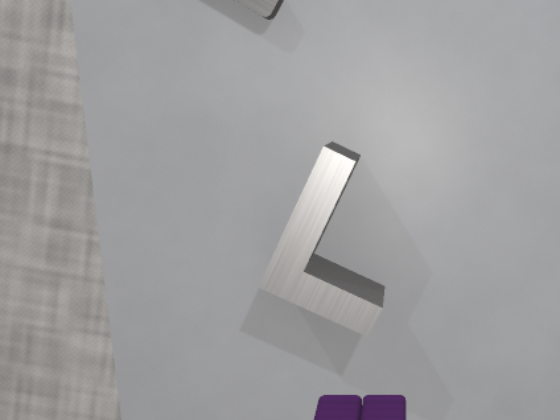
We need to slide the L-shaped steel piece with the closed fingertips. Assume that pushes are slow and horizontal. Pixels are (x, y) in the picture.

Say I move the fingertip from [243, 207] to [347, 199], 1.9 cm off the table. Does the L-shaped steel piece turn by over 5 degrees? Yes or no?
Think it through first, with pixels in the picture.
In the picture, it goes mostly right.
The center of mass is at [321, 245].
The push's line passes above the center of mass.
Pushing right, above the center of mass, turns it clockwise.
Answer: Yes
